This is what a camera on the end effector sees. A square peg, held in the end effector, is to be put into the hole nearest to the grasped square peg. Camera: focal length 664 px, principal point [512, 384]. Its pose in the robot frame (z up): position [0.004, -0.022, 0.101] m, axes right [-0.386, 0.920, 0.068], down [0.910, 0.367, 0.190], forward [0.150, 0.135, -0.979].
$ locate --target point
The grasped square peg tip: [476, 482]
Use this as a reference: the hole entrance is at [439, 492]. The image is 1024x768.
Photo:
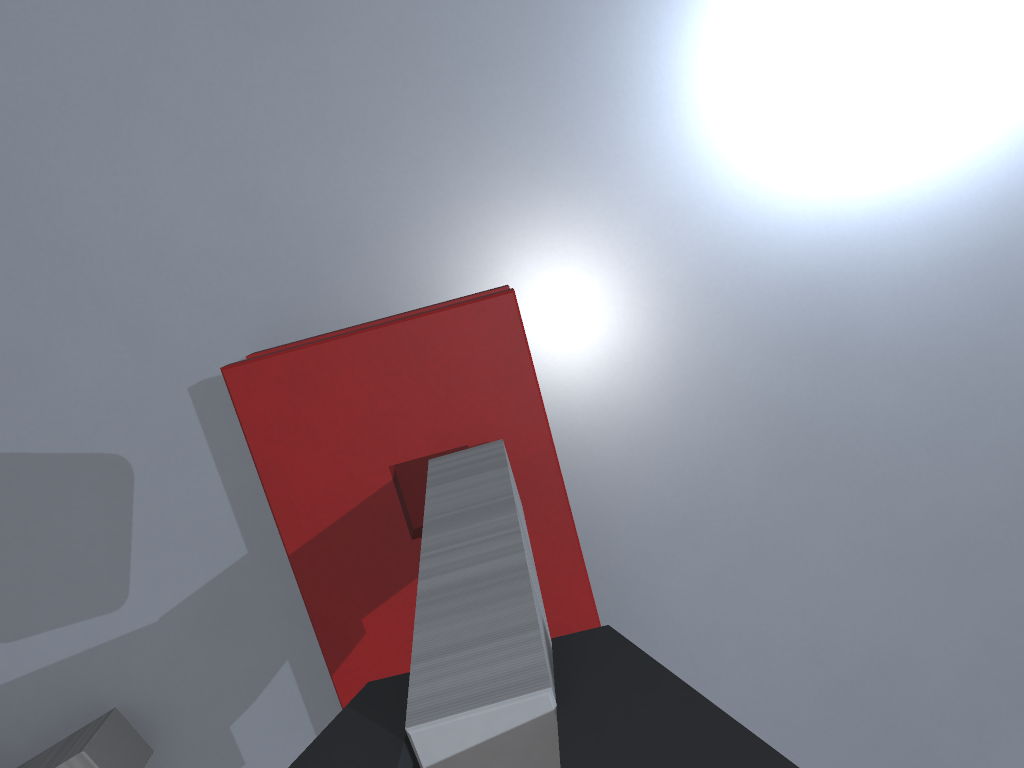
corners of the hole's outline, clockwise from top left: [388, 466], [467, 444], [488, 518], [411, 540]
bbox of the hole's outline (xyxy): [388, 444, 488, 540]
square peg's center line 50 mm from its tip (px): [494, 722]
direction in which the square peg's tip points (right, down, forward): [-0.08, -0.29, 0.95]
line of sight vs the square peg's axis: 25°
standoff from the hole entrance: 2 mm
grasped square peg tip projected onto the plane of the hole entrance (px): [475, 477]

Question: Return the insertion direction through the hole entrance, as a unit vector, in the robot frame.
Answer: [0.00, 0.00, -1.00]

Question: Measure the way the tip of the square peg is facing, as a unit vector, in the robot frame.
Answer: [-0.08, -0.05, -0.99]

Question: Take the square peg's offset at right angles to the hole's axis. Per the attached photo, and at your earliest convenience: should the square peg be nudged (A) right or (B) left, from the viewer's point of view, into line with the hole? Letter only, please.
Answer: B

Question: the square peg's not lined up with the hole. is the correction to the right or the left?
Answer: to the left

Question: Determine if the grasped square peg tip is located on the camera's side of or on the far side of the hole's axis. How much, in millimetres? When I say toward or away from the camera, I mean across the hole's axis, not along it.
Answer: camera's side, 3 mm

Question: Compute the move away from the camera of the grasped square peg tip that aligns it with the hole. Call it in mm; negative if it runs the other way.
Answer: +3

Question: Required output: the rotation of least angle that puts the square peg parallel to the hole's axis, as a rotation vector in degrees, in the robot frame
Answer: [3, -5, 0]

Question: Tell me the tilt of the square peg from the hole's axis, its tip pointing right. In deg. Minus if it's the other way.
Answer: -1

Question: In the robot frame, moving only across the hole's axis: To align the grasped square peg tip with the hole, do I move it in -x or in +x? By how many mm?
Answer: +x, 5 mm

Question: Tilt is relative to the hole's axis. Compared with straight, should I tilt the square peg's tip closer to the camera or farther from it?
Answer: Farther from the camera.

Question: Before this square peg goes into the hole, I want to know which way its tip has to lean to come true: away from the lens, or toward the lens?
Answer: Away from the lens

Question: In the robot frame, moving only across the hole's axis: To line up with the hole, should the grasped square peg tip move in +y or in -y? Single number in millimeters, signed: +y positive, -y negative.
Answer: -5
